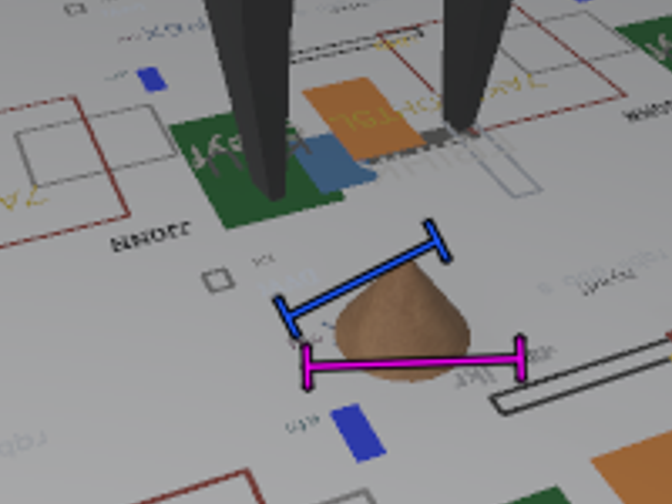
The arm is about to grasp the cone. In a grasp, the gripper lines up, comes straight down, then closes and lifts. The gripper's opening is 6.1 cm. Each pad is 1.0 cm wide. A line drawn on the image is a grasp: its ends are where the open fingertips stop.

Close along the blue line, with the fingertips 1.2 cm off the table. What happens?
A finger catches its edge, and pushes it aside.
